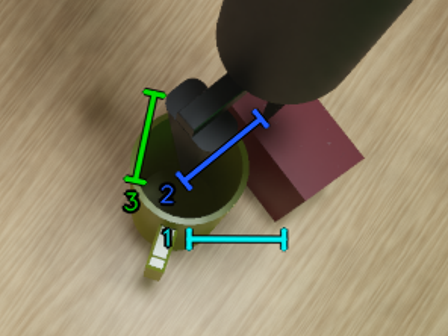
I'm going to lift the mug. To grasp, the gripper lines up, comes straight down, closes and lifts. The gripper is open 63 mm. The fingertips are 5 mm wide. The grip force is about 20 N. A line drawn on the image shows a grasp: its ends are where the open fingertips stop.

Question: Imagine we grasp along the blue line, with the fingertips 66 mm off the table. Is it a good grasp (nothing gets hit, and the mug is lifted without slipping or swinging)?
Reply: Yes
